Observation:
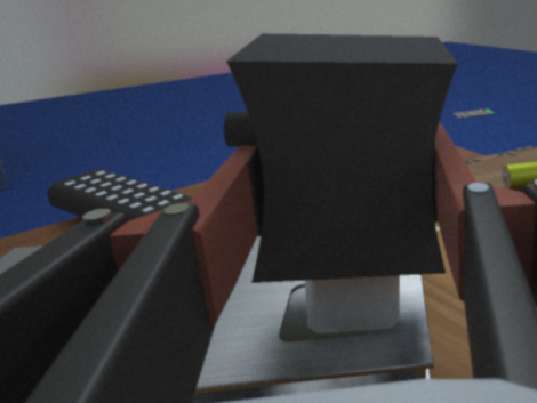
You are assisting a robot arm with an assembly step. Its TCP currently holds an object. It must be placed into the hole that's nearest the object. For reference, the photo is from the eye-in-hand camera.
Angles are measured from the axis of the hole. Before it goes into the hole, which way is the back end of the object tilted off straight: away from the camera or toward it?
The back end is tilted 3° toward the camera.

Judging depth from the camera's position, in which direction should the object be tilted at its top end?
Away from the camera's position

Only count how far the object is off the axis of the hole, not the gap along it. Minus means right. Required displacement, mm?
9.0 mm

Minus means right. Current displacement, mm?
-9.0 mm

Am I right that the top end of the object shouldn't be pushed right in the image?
Yes

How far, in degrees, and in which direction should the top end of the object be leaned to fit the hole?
2° to the left

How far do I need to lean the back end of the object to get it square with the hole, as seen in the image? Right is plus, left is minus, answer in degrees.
-2°
